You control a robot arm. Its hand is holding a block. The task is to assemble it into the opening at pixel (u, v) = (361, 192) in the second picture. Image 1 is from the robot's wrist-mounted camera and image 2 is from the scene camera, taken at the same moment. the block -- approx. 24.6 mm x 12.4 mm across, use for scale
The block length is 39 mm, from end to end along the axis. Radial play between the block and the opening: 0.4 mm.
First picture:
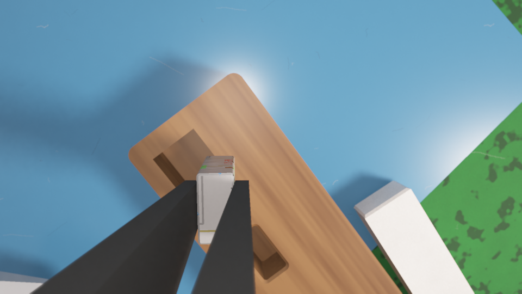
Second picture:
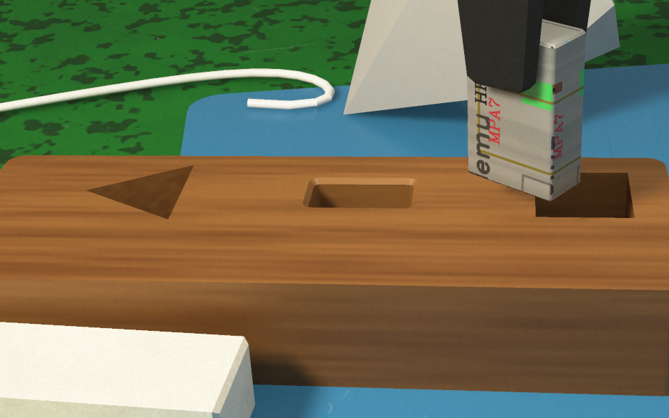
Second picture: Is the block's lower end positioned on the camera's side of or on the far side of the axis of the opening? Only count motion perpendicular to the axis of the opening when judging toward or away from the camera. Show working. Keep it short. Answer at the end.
The second picture: leading end at [523, 178], opening at [361, 192]
The first picture: leading end at [220, 183], opening at [260, 254]
Let g be the gap along the axis, d the offset away from the second picture's camera, and s the offset to the right in the second picture
s ≈ 39.4 mm
In the second picture it looks 1.2 mm out along the axis: 0.88 g + 0.47 d - 0.03 s = 1.2
In the first picture it looks -12.7 mm across the axis (right is positive): -0.85 d - 0.53 s = -12.7
Solving: g = 7.8 mm, d = -9.6 mm
Answer: Camera's side
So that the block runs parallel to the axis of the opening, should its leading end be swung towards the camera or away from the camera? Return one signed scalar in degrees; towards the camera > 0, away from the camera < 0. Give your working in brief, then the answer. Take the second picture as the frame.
Leading end at [523, 178]
20 mm back along its center line: [524, 101]
If it were straight, that would be at [524, 101]
The difference has a component of 0.0 px away from the camera
At about 1.82 px/mm, that's 0.0 / 1.82 = 0.0 mm
Its tail end leans asin(0.0 / 20) = 0° that way
Answer: 0
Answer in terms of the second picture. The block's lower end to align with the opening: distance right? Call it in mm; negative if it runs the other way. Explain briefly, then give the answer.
Leading end at [523, 178], opening at [361, 192]
Gap along the axis ≈ 8.1 mm
Pushed straight in, it lands at [522, 208]
Its miss has a component of 161.3 px right
Scale that way ≈ 4.1 px/mm
Offset = 161.3 / 4.1 = 39.3 mm
Answer: -39.3
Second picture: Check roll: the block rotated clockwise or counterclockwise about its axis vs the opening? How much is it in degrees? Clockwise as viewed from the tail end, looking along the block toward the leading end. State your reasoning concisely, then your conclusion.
Across its leading end, its midline runs from [484, 165] to [564, 192]
Matched to the opening, that would run from [474, 178] to [573, 178]
So it's rolled about 37° clockwise
Answer: Clockwise, 37 deg
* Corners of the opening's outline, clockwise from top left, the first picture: [233, 242], [255, 225], [287, 266], [265, 282]
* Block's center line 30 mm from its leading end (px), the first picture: [217, 202]
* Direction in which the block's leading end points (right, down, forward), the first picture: [-0.07, -0.13, 0.99]
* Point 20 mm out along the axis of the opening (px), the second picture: [357, 119]
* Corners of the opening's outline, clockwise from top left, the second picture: [314, 179], [414, 180], [410, 205], [306, 204]
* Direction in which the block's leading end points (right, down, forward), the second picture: [0.06, 0.87, 0.48]
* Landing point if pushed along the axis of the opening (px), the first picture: [221, 179]
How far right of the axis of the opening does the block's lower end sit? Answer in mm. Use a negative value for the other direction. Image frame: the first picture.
-17.0
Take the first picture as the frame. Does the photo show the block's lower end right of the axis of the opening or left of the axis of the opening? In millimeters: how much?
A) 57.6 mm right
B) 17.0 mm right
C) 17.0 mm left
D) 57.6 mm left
C
